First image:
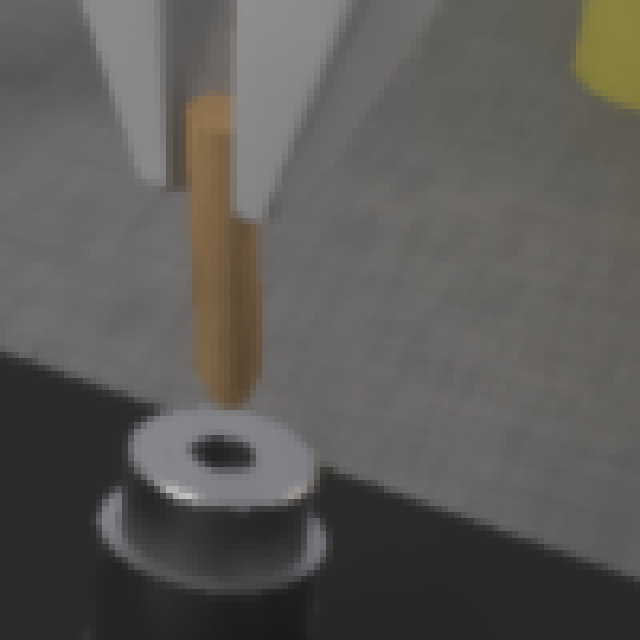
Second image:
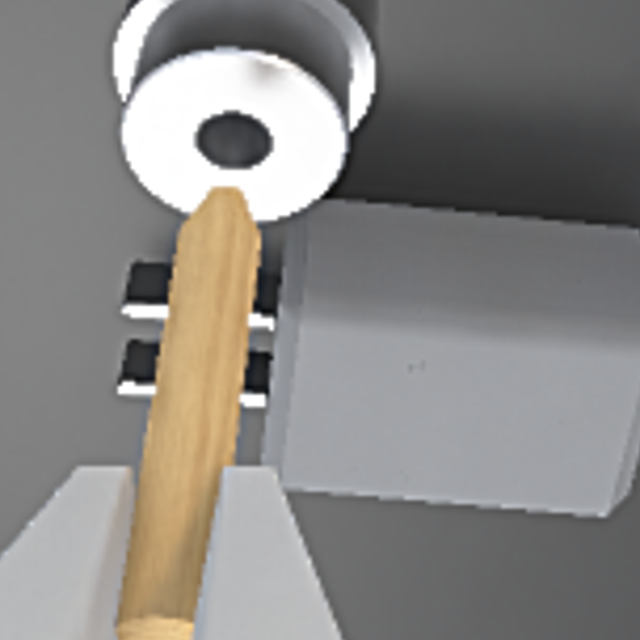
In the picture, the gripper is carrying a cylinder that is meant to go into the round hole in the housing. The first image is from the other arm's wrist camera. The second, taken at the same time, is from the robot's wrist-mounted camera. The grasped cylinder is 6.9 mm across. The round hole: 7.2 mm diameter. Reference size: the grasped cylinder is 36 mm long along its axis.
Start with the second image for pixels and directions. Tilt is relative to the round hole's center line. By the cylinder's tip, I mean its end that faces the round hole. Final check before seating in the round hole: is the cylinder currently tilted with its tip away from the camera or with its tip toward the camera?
It is tilted with its tip 13° toward the camera.
